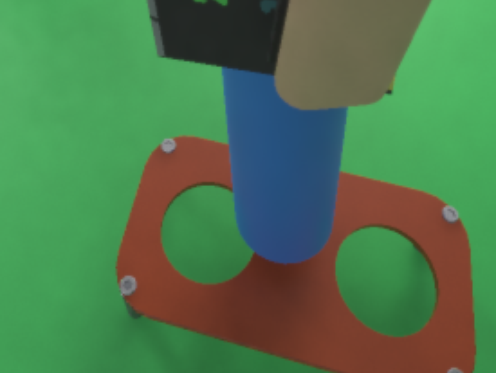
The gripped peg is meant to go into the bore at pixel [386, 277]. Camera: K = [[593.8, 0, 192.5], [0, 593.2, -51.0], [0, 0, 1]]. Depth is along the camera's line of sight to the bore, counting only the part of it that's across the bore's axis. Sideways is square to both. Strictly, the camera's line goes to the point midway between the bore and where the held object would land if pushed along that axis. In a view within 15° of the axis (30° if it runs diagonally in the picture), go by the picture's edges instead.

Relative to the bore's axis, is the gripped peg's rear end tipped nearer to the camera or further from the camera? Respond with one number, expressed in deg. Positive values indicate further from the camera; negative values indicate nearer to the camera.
3.4
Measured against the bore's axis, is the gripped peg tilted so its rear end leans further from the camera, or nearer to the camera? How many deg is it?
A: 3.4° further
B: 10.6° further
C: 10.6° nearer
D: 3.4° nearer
A
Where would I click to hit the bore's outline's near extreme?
[362, 322]
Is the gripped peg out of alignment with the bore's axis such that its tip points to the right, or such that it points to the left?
right
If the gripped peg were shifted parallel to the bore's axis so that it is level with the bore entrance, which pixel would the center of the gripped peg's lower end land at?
[279, 224]
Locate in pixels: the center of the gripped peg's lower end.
[283, 213]
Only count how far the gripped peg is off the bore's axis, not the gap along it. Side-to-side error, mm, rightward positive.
-30 mm
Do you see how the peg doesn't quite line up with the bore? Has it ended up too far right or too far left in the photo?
It's ended up too far left.
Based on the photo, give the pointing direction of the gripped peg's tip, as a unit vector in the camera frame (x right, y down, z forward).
[0.09, 0.77, 0.64]
